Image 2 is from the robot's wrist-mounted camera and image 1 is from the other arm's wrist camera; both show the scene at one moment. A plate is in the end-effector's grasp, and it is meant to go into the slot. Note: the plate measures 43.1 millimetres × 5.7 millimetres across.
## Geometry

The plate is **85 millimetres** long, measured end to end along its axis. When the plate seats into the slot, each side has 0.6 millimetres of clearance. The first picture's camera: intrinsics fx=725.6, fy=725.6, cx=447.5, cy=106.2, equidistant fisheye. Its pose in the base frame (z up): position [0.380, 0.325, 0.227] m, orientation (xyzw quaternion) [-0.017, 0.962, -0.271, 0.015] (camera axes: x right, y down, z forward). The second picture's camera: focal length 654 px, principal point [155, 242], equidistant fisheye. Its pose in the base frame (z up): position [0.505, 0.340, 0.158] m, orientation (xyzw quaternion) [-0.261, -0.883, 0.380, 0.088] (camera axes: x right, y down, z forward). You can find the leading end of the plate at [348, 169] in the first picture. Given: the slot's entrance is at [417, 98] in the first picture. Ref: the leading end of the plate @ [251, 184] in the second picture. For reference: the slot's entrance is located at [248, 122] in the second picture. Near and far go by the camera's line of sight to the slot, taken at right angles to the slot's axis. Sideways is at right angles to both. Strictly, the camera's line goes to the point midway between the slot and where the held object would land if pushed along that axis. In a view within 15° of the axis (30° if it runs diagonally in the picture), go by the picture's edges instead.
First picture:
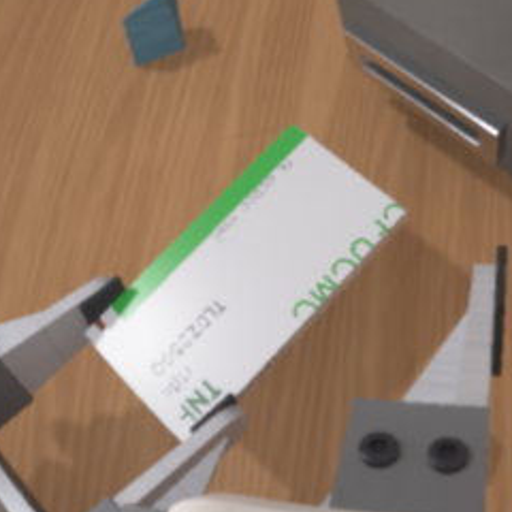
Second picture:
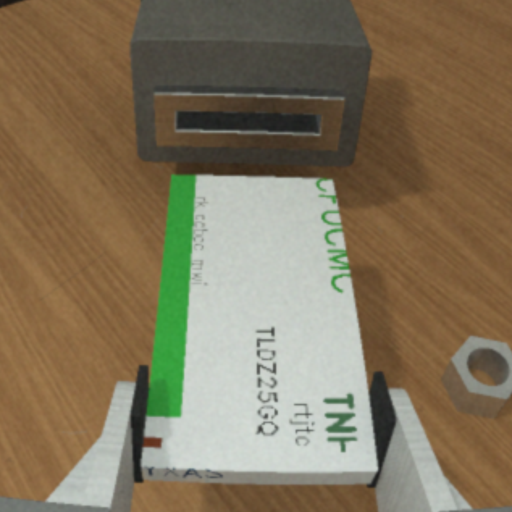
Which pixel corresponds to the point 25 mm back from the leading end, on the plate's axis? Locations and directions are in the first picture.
[287, 233]

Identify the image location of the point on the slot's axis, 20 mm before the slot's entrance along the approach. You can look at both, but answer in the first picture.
[372, 145]

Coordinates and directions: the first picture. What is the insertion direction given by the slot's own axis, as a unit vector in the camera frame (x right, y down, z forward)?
[0.63, -0.67, 0.40]

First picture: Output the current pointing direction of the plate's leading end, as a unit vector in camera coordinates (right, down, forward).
[0.63, -0.67, 0.40]

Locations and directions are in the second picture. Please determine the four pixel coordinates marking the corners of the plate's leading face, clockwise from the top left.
[171, 174], [332, 178], [329, 195], [172, 190]

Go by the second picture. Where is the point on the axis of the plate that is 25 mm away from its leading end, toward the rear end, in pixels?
[254, 249]

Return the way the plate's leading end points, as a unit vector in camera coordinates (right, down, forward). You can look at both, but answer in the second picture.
[0.08, -0.69, 0.72]

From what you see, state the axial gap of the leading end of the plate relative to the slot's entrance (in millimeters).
30.0

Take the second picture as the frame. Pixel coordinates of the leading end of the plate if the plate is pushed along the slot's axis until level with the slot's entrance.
[248, 122]

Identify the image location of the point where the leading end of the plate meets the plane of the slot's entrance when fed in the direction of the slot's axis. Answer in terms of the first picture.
[417, 97]
